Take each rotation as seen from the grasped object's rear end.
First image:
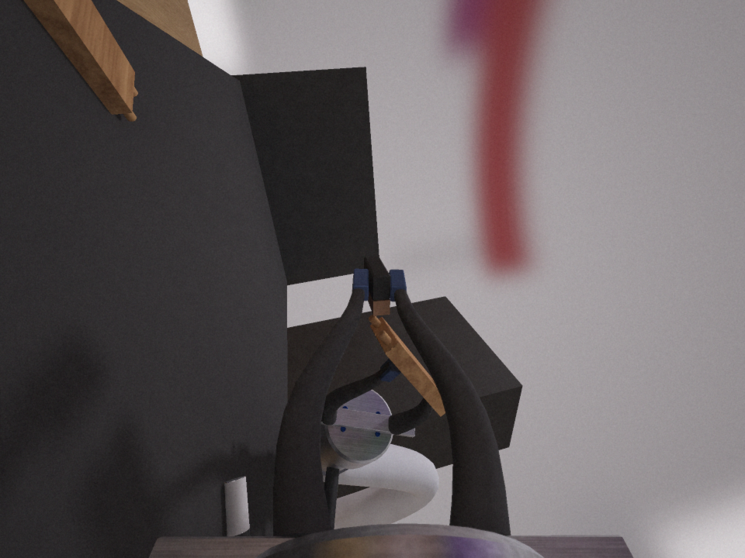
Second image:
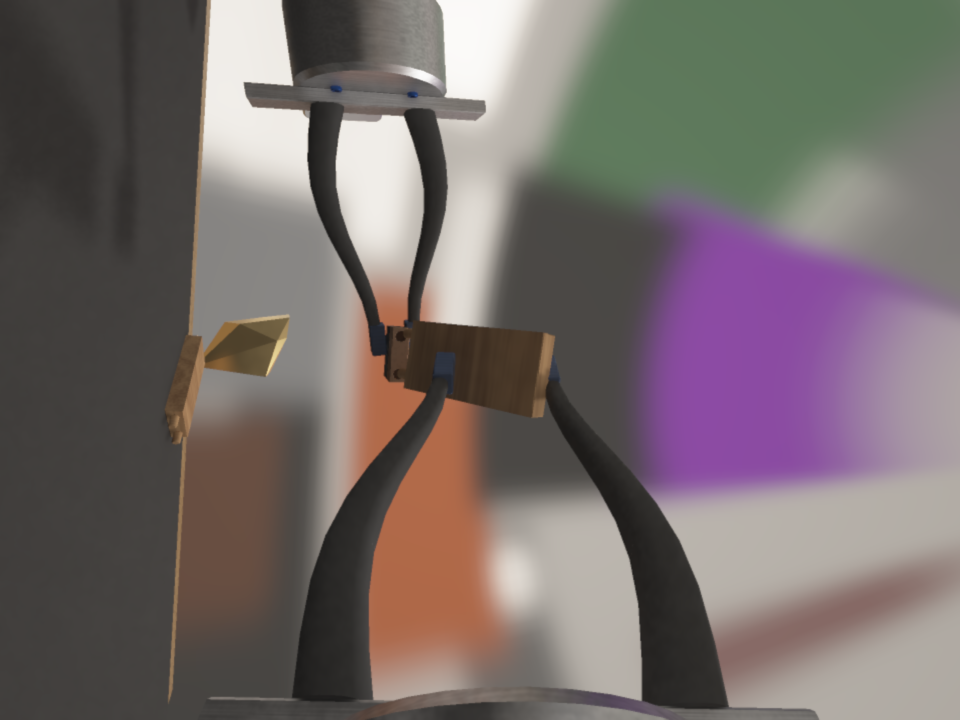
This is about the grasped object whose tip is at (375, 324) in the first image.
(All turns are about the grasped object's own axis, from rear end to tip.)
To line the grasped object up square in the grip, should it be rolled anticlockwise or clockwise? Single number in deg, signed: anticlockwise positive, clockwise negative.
12
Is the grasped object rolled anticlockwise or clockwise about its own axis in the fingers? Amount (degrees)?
clockwise, 12°
